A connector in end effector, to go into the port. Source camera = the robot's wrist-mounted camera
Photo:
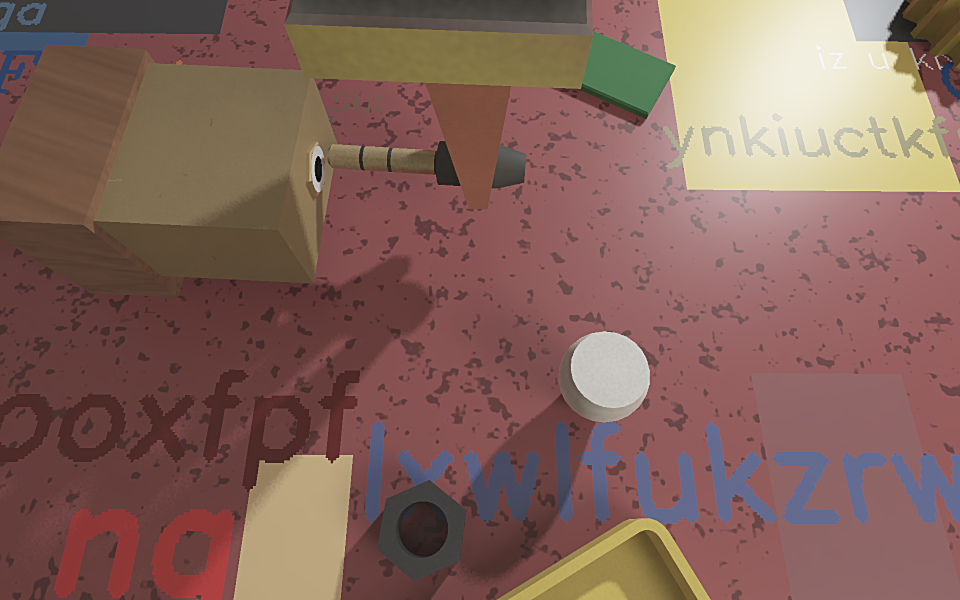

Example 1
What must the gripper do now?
Swing the connector's back end 3° away from the camera, pivoting on its tip. Shift the connector 3.6 mm down in the image and 3.9 mm toward the camera. Then push it straight in.
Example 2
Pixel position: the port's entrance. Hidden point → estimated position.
(318, 169)
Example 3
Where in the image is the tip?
(329, 156)
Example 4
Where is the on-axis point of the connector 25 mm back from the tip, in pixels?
(420, 161)
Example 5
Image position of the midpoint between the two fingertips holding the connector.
(479, 176)
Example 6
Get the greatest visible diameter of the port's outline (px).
27
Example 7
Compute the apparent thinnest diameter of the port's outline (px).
8
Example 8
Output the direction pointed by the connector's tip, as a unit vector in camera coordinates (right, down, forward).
[-0.99, -0.08, 0.07]
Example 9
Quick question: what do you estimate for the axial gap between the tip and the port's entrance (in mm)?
2.0
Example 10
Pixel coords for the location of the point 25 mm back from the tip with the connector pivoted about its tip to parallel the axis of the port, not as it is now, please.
(421, 160)
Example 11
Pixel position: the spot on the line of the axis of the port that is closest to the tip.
(325, 169)
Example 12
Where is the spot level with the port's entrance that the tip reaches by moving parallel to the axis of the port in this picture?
(322, 155)
